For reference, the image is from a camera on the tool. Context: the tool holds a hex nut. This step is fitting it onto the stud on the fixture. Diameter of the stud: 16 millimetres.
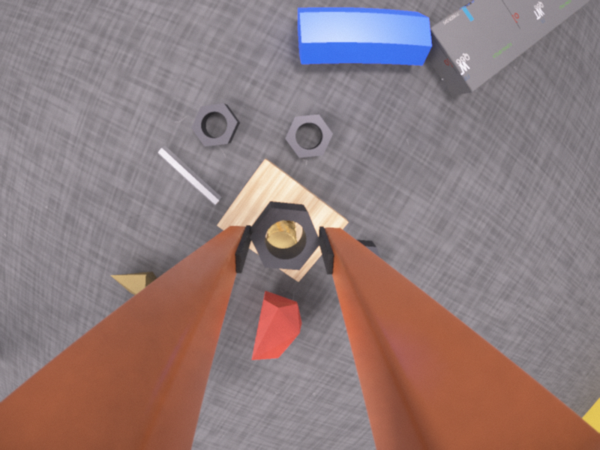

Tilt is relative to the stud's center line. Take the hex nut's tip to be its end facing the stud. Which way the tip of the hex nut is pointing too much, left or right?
It points too much to the left.
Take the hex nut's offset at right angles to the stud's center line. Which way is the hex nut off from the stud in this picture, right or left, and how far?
Right, 0.8 mm
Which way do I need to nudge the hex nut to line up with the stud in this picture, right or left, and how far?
Left, 0.8 mm
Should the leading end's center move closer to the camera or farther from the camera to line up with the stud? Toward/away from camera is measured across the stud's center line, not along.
farther
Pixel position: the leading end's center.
x=283, y=230
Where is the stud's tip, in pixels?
x=281, y=246
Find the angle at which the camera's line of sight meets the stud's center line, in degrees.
20°
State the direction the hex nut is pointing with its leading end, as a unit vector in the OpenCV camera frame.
[-0.12, -0.28, 0.95]
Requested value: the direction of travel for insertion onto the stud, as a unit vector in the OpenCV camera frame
[-0.04, -0.28, 0.96]
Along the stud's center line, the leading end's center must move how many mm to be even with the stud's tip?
9.0 mm
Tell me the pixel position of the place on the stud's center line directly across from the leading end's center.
x=280, y=253
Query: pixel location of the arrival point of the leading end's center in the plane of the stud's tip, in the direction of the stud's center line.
x=283, y=224
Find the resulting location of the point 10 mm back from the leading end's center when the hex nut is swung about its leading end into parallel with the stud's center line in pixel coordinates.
x=283, y=237
